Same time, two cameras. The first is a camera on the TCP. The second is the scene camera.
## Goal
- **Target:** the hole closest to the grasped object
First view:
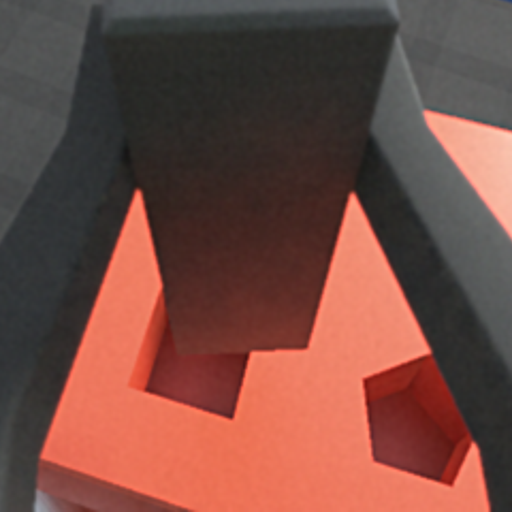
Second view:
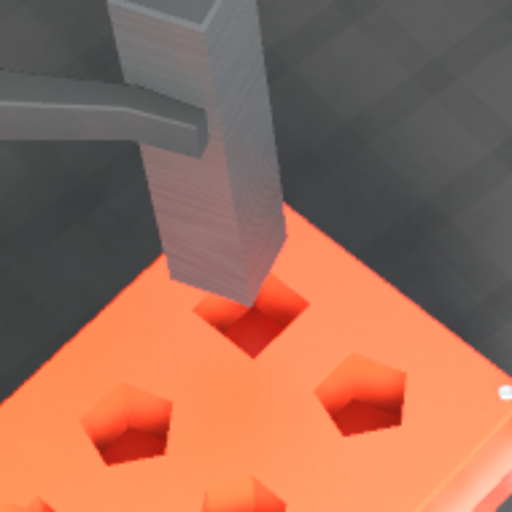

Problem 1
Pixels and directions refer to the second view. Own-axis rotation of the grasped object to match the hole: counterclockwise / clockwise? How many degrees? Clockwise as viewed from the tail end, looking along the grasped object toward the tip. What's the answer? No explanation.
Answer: clockwise, 18 degrees
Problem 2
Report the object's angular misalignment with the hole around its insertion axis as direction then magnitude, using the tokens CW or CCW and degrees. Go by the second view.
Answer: CCW 18
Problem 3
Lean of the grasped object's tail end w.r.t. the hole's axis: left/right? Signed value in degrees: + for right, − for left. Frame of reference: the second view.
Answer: -3
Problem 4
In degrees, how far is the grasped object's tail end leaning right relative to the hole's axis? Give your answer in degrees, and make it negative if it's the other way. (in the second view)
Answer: -3
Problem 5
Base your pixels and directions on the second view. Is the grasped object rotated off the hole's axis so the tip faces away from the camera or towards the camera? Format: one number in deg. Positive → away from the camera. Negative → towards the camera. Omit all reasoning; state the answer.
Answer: -3
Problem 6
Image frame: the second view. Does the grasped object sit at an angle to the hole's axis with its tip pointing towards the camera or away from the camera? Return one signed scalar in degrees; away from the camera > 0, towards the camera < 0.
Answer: -3
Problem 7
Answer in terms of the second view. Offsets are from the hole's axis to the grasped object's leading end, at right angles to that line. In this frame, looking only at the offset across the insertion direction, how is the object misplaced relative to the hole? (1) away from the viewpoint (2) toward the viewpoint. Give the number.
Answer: 2
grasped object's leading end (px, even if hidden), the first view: [239, 288]
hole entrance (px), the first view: [196, 348]
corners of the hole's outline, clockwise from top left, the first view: [162, 282], [261, 312], [233, 421], [127, 386]
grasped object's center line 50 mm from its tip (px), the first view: [240, 187]
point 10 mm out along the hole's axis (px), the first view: [195, 334]
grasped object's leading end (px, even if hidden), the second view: [229, 260]
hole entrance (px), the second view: [251, 307]
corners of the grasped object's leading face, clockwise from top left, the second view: [209, 216], [283, 241], [249, 305], [175, 280]
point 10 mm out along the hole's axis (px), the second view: [249, 289]
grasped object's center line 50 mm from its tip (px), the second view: [209, 147]
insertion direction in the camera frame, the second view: [-0.01, 0.38, 0.92]
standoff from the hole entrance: 38.6 mm
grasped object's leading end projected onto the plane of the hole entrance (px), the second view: [236, 330]
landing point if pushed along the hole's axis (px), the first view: [234, 350]
